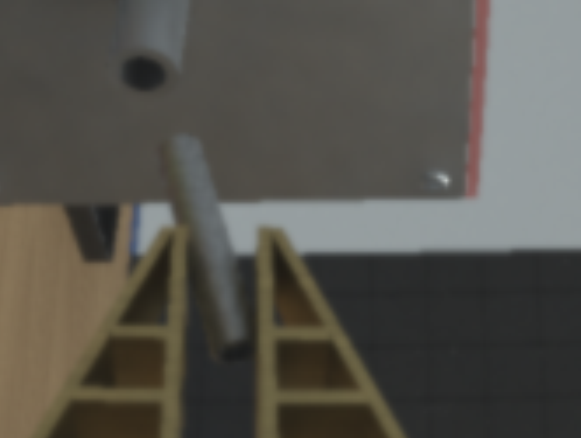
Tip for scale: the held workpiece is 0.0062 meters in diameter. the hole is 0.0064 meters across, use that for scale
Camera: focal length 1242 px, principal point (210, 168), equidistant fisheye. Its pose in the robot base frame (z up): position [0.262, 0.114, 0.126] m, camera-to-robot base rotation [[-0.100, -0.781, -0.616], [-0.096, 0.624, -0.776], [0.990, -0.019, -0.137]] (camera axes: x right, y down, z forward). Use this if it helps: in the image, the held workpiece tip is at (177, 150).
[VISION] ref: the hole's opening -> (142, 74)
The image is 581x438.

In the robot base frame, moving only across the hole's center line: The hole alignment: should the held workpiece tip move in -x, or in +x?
+x
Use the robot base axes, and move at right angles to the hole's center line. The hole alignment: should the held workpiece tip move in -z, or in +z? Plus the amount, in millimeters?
4.8 mm -z
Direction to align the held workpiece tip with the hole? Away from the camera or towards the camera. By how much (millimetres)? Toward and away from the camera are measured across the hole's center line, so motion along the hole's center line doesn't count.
4.7 mm towards
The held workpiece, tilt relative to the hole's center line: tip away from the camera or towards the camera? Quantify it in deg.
1 deg towards
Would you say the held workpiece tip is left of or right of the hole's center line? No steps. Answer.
right
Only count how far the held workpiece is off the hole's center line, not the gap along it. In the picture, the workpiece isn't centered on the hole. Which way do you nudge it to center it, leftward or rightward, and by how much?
Leftward, 6.1 mm
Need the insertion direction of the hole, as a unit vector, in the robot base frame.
[0.17, -0.98, 0.00]
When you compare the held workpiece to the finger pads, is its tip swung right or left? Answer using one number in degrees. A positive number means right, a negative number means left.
-15
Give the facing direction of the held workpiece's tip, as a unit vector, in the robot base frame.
[0.26, -0.91, -0.31]
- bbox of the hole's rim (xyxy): [119, 56, 166, 90]
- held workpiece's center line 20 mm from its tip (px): (214, 273)
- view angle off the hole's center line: 45 deg
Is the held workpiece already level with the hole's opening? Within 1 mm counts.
no
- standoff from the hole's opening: 8.6 mm
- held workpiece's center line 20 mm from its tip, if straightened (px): (162, 271)
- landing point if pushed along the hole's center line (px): (183, 104)
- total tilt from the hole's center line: 19 deg
